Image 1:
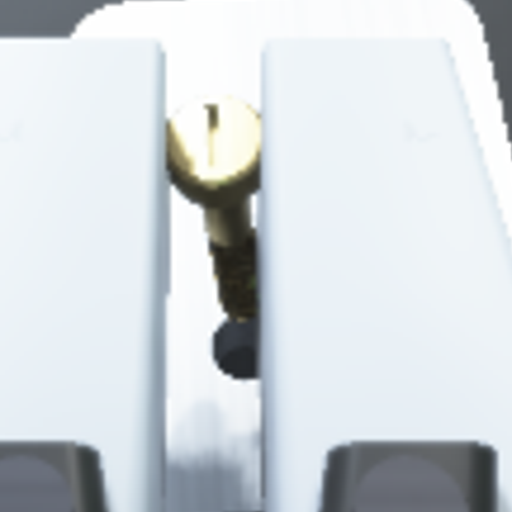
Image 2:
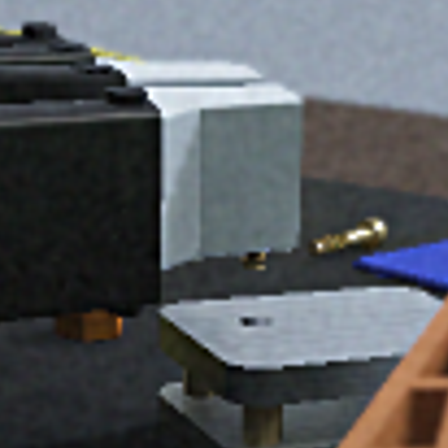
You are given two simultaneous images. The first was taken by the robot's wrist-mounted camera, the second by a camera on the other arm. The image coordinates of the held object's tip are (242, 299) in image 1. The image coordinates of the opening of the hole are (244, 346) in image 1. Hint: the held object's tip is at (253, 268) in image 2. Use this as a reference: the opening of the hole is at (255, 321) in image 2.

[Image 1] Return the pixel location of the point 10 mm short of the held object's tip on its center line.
(228, 218)
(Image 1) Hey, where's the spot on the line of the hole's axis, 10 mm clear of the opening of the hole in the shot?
(241, 274)
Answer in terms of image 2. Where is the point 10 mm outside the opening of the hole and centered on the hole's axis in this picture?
(256, 248)
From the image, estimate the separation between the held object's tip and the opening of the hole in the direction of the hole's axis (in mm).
7.4
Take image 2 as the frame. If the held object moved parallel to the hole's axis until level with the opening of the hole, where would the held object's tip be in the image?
(252, 321)
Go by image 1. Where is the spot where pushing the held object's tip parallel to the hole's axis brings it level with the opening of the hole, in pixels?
(244, 351)
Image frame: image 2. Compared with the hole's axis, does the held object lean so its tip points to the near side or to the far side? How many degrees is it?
Unclear from this view: somewhere between 32.0° to the near side and 15.0° to the far side. A closer look or another angle would help.
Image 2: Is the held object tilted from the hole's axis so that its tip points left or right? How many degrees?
Unclear from this view: probably between 33.0° left and 14.0° right. I'd look again from closer, or from another side.
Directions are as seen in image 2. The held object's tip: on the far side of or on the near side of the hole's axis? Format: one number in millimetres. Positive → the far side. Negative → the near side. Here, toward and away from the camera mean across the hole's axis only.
-0.1
